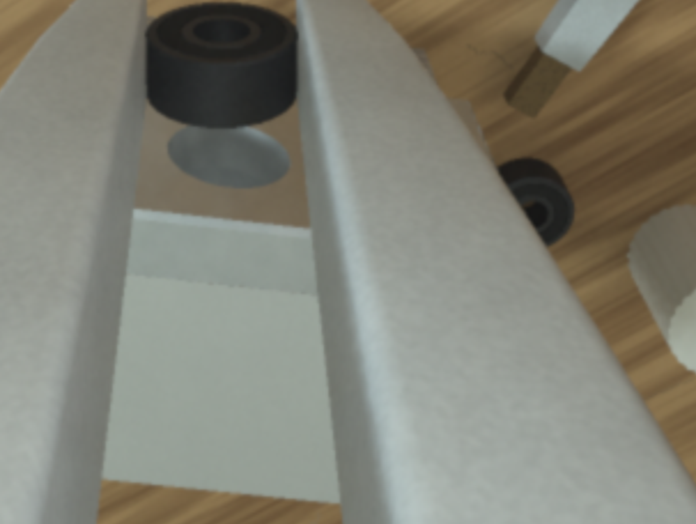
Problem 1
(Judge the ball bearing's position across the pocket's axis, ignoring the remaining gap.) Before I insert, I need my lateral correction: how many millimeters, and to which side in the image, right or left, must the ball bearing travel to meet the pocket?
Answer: 2.2 mm, right

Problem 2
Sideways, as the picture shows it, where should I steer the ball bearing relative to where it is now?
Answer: Further right

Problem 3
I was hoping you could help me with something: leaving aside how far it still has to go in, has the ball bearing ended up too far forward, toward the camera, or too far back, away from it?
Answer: forward

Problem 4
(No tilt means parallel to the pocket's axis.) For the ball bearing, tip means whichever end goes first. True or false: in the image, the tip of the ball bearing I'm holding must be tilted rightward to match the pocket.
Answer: False

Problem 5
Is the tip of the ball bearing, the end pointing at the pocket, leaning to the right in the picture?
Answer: Yes
